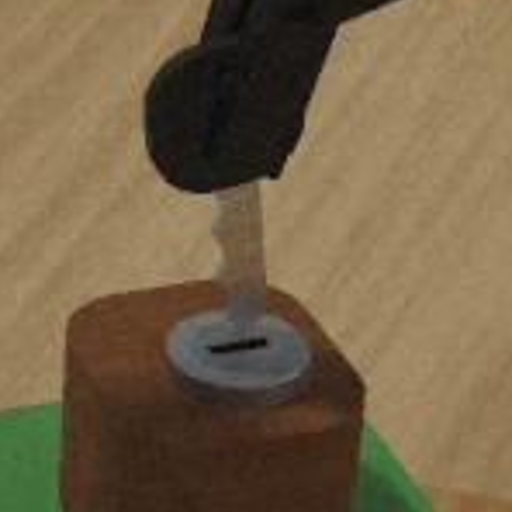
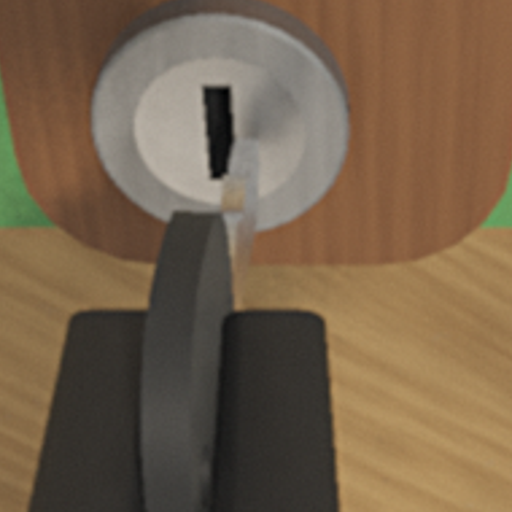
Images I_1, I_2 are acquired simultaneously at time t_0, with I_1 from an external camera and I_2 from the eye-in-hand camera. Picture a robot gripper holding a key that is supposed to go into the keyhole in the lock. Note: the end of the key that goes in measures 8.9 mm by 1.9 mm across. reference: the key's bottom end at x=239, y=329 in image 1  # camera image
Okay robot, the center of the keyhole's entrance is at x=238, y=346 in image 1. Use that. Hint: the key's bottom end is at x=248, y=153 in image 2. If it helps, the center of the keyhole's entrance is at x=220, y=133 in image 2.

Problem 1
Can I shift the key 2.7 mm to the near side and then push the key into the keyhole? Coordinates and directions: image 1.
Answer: Not yet. Tilt the key's rear end 7° right and 5° to the far side, pivoting on its tip. Then make that move, and slide it straight in.
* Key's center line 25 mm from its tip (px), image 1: x=230, y=194
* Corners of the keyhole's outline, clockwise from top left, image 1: x=206, y=346, x=264, y=337, x=270, y=346, x=212, y=355
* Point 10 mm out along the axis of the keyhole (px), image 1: x=242, y=290
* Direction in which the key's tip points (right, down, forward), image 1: [0.07, 0.84, 0.55]
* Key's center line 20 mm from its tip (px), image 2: x=225, y=265
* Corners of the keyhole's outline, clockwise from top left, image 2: x=201, y=84, x=231, y=84, x=238, y=179, x=209, y=179
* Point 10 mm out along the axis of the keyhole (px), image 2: x=211, y=199
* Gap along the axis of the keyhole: 1.4 mm
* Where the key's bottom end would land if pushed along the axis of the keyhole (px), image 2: x=249, y=144
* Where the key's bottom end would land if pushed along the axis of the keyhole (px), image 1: x=239, y=337
